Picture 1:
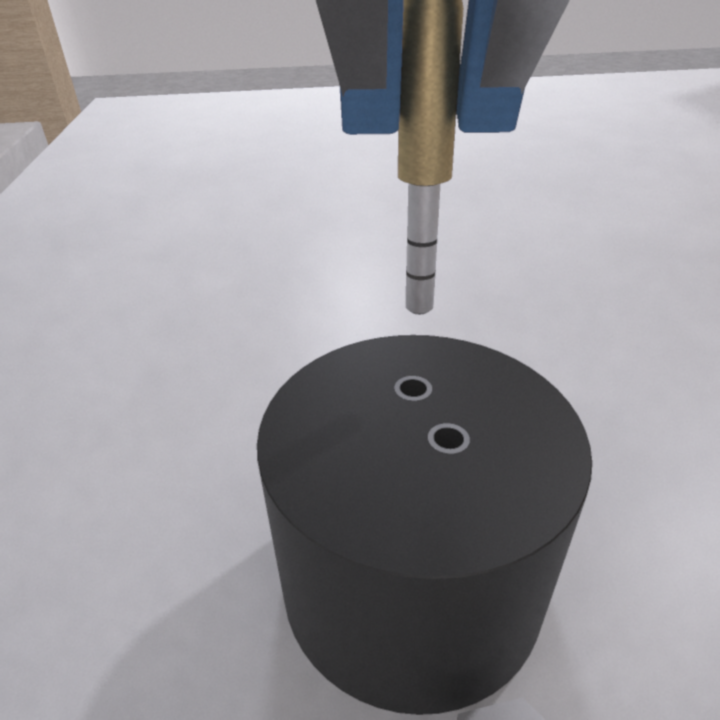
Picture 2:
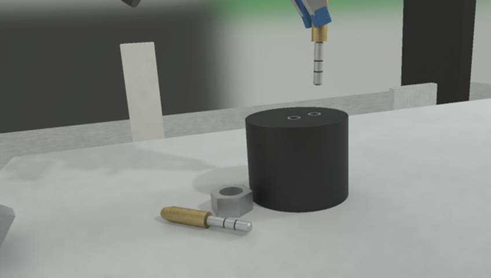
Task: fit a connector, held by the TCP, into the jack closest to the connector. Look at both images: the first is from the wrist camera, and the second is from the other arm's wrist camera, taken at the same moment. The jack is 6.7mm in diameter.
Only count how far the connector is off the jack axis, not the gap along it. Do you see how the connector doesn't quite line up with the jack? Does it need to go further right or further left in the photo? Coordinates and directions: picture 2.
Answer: It needs to go further left.

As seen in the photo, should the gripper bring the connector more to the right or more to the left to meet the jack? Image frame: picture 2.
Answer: It should bring it more to the left.

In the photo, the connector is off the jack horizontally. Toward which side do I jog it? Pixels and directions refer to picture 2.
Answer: The left side

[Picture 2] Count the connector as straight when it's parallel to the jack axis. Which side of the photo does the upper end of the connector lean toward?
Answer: The right.
